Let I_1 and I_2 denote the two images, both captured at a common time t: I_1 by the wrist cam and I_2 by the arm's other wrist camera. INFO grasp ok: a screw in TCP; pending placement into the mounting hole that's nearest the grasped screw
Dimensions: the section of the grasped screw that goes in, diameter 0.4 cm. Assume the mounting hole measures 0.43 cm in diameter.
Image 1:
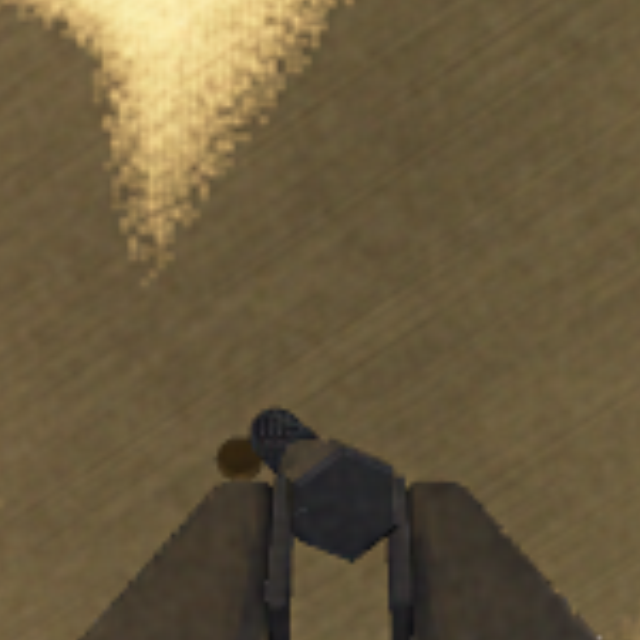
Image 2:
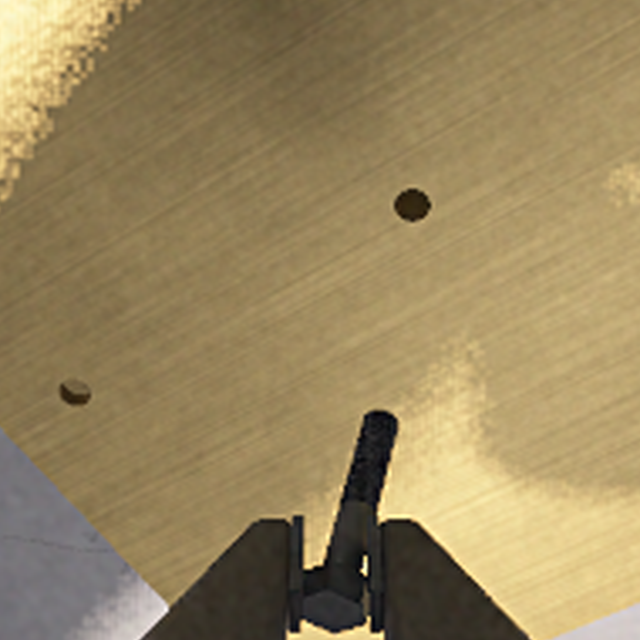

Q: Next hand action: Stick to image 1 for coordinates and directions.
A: Swing the screw's back end 8° left and 7° to the far side, pivoting on its tip. Shift the screw 0.003 m left and 0.011 m to the far side. Then push it straight in.
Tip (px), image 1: (274, 433)
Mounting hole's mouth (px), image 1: (239, 459)
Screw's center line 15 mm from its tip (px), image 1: (311, 470)
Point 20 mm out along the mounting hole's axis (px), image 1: (241, 533)
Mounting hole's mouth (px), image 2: (412, 205)
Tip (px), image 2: (381, 422)
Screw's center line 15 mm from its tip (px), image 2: (354, 522)
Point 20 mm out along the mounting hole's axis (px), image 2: (409, 290)
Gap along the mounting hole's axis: 0.029 m
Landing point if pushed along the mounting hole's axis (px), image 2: (389, 285)
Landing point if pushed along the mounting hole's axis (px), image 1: (265, 341)
